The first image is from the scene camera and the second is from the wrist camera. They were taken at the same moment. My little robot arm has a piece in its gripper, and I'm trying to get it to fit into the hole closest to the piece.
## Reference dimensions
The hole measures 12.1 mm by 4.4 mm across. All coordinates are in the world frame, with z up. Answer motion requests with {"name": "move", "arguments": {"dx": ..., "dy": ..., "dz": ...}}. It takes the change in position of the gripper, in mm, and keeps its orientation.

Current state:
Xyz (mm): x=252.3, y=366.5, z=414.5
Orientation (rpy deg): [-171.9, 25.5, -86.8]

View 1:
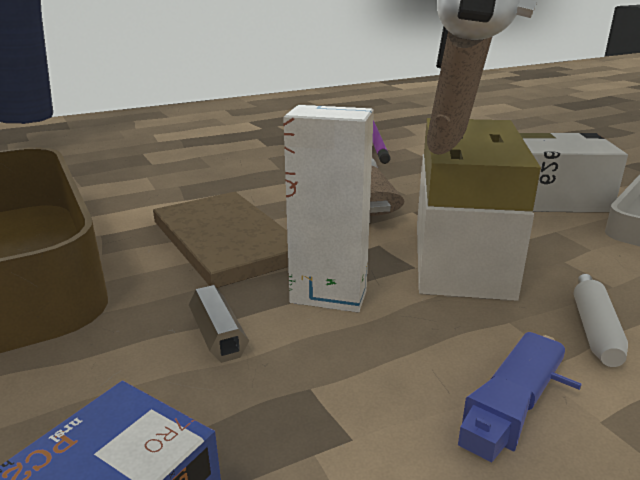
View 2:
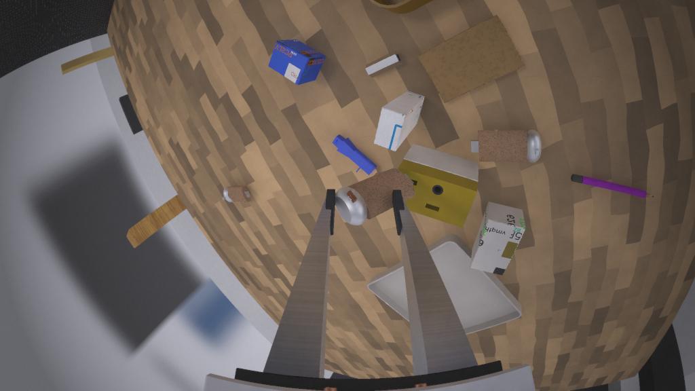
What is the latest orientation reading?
[-171.9, 25.5, -86.8]
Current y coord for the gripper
366.5 mm
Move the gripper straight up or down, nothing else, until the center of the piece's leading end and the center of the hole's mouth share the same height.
{"name": "move", "arguments": {"dx": 0.0, "dy": 0.0, "dz": -5.1}}
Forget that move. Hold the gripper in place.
{"name": "move", "arguments": {"dx": 0.0, "dy": 0.0, "dz": 0.0}}
